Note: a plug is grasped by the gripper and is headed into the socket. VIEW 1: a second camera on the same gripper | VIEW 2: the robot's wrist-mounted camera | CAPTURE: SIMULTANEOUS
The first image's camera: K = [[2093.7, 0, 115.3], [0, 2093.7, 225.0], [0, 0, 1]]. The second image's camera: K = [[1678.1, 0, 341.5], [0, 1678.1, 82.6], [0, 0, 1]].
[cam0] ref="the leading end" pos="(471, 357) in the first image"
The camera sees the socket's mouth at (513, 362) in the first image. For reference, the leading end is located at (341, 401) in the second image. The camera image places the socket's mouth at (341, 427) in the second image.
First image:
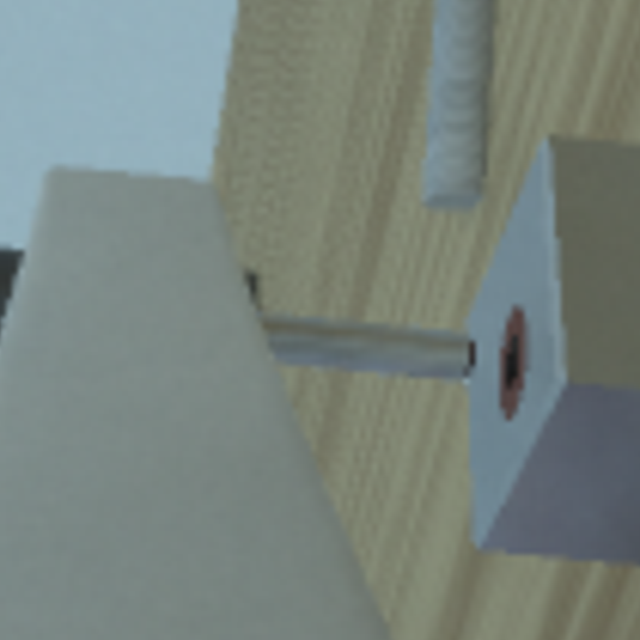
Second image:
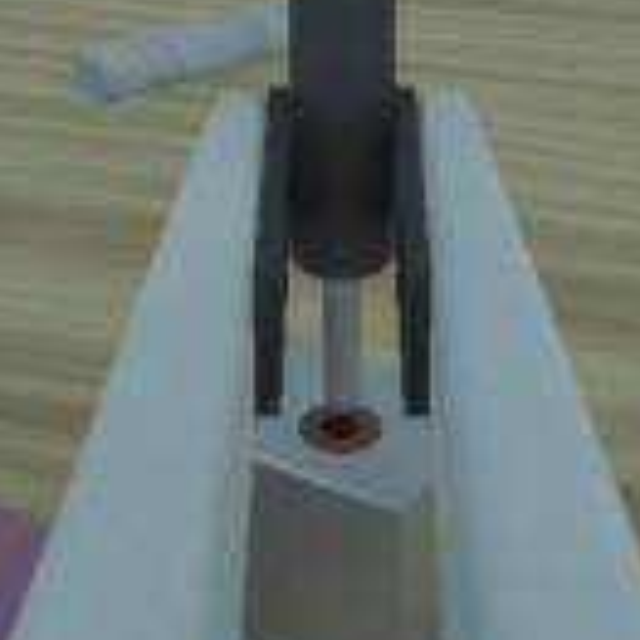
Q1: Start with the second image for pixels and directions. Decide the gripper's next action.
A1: It's lined up and straight, so push it straight in.
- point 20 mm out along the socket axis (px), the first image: (267, 338)
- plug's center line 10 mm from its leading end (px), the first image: (348, 345)
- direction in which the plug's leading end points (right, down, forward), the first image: [0.99, 0.10, 0.03]
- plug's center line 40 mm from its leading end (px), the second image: (341, 59)
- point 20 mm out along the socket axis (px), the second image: (340, 267)
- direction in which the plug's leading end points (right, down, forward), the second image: [0.00, 0.91, 0.41]
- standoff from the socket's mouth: 3 mm
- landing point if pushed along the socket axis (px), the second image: (341, 427)
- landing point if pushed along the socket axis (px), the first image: (513, 361)
